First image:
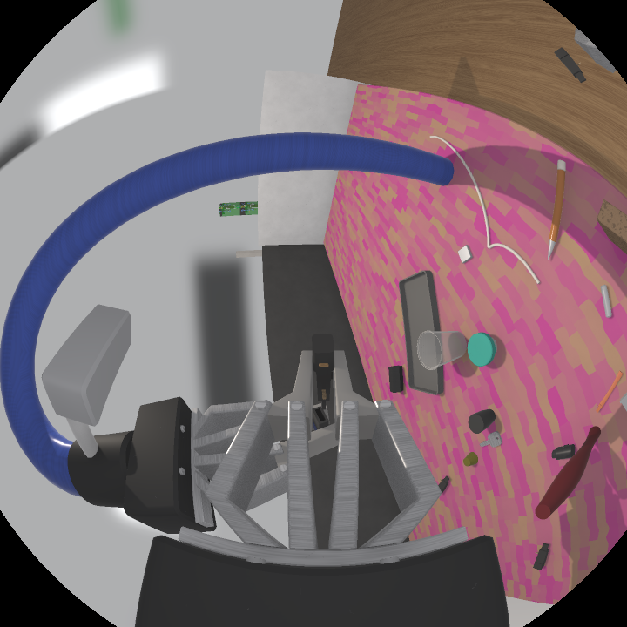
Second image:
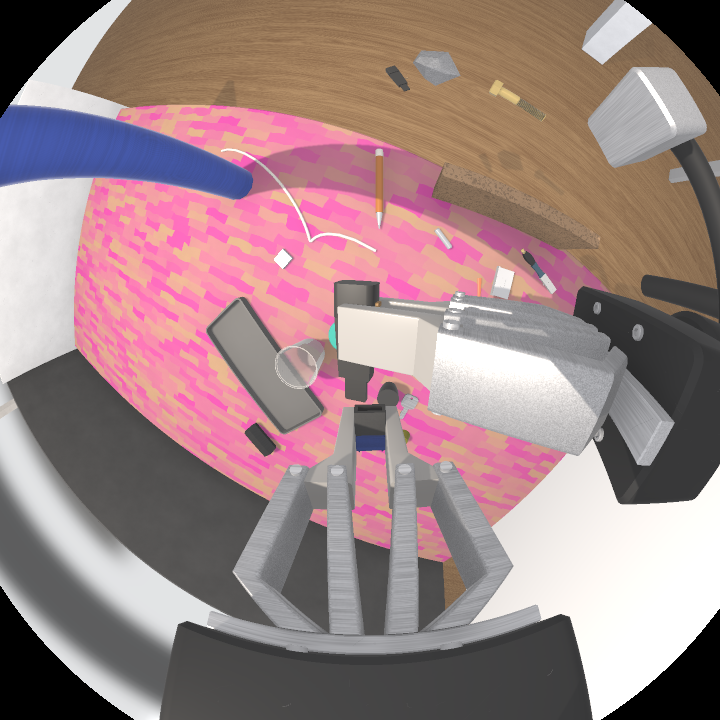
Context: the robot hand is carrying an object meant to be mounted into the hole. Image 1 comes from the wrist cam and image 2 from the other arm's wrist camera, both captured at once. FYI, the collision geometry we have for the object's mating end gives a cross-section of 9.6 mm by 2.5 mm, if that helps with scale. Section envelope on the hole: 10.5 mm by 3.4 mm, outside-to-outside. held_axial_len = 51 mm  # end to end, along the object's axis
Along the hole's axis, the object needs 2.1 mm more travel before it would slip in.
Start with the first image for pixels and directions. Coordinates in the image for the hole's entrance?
(320, 414)
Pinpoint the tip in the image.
(323, 404)
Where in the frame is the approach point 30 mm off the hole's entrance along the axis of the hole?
(318, 382)
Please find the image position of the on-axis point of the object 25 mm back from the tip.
(323, 378)
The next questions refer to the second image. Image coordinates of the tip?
(356, 399)
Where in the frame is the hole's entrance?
(369, 408)
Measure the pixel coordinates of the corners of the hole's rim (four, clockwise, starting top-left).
(357, 406), (381, 406), (382, 410), (357, 410)
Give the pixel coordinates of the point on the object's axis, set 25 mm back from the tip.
(356, 347)
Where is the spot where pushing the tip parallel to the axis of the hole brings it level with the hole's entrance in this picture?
(356, 403)
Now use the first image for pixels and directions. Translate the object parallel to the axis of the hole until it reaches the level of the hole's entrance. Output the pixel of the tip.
(323, 406)
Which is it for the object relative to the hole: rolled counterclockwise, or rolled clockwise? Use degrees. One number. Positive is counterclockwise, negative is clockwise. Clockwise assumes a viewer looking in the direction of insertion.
-19
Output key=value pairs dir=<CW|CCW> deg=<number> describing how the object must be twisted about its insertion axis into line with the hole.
dir=CCW deg=19
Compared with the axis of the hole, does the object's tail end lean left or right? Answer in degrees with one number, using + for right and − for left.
1
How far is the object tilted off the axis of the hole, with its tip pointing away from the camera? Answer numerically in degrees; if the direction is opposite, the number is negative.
2
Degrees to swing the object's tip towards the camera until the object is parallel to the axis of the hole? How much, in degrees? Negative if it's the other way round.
2
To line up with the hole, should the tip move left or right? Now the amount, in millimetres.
2 mm left
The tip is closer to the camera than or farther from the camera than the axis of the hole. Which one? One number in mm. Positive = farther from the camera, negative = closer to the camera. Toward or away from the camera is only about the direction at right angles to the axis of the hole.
7
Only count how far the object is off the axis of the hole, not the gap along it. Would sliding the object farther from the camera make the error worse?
Yes
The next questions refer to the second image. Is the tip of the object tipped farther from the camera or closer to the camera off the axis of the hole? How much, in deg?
0 degrees
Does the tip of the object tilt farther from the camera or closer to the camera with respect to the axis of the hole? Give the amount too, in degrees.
0 degrees
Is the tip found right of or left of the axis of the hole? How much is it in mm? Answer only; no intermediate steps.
6 mm left
